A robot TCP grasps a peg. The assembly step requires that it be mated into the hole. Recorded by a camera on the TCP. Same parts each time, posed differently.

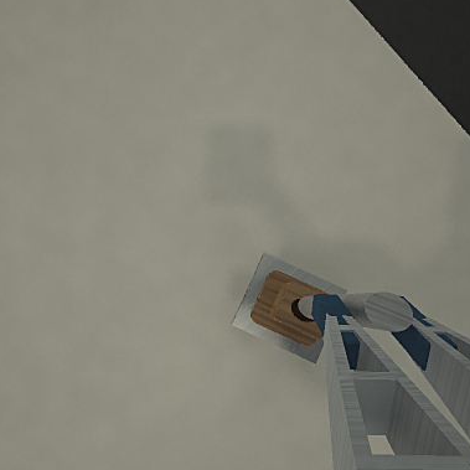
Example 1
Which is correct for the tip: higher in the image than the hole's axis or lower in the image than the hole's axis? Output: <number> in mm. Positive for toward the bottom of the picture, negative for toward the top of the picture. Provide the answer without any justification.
-1.5

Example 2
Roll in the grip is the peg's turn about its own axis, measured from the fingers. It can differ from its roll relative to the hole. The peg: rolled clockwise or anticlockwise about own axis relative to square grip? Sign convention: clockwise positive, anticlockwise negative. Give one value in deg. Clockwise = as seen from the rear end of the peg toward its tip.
20

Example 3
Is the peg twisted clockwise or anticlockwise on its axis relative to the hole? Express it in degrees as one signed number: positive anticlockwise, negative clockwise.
3

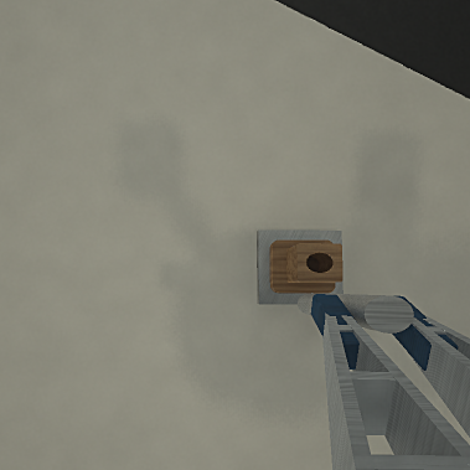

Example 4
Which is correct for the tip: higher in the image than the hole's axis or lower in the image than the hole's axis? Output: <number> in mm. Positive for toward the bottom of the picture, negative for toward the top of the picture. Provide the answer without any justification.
22.2

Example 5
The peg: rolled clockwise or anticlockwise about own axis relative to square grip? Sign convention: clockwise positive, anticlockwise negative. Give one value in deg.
0

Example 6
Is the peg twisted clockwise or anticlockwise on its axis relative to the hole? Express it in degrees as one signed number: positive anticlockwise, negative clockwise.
-1

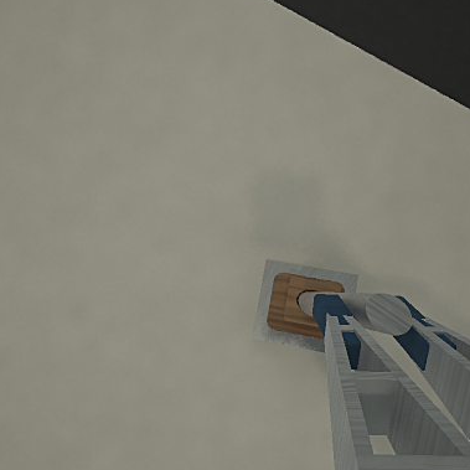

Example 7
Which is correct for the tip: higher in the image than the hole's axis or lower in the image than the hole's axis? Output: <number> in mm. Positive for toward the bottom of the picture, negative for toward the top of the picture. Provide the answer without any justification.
1.7

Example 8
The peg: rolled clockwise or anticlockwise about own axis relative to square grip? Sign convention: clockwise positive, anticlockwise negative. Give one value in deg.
32

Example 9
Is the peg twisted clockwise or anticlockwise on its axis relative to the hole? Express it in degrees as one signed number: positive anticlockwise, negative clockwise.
-22

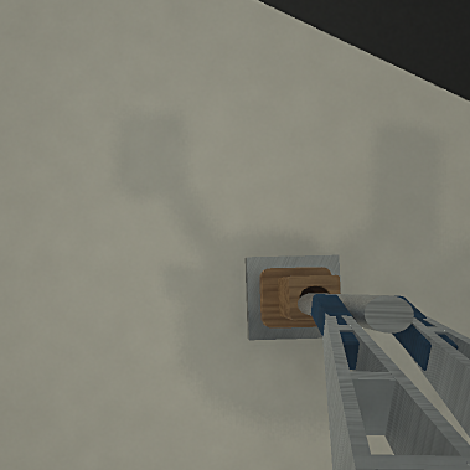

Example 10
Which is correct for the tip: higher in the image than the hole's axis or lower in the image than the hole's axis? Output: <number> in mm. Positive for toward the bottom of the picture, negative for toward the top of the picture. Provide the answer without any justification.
3.3

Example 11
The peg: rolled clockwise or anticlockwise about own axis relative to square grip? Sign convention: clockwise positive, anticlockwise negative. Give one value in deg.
0

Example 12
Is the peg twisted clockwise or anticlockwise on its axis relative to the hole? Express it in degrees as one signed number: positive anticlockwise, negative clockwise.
-3
